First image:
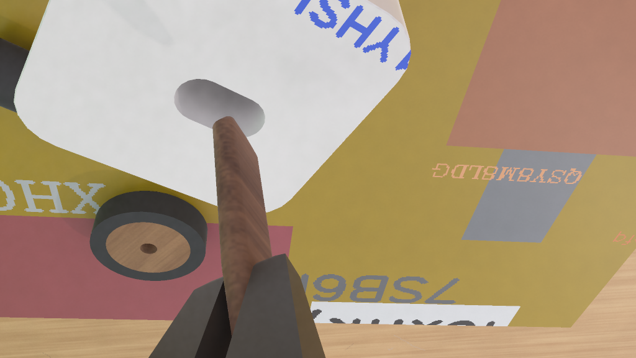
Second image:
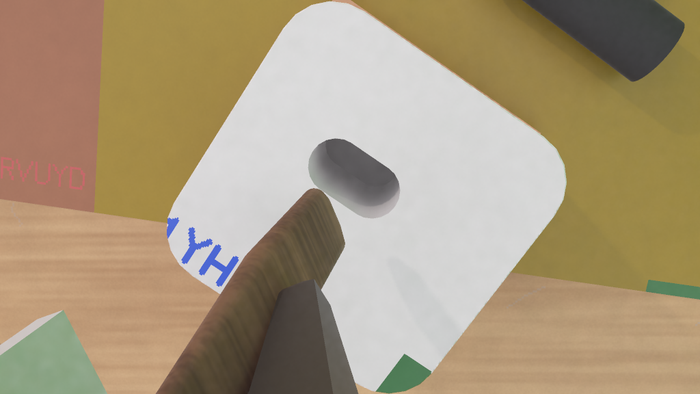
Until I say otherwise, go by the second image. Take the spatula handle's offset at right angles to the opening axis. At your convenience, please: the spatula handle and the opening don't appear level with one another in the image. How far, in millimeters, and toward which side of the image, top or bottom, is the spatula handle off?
Toward the bottom, 5 mm
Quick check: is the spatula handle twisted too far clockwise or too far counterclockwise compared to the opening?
clockwise
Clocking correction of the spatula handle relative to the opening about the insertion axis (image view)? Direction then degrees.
CCW 34 deg
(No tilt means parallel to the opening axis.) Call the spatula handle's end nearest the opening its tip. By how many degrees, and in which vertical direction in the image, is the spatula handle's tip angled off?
4° up
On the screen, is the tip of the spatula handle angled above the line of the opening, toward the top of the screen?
Yes
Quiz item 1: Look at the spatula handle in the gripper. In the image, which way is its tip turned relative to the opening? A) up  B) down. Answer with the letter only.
A
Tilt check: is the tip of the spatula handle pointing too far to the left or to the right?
right
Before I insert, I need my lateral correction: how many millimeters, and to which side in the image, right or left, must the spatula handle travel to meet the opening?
4 mm, right
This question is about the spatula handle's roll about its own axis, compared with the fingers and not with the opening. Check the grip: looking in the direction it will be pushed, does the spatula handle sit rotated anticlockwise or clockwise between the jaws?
It sits rotated clockwise between the jaws.
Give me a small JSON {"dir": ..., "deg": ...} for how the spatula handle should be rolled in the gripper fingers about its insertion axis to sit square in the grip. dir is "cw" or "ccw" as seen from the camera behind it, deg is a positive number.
{"dir": "ccw", "deg": 3}
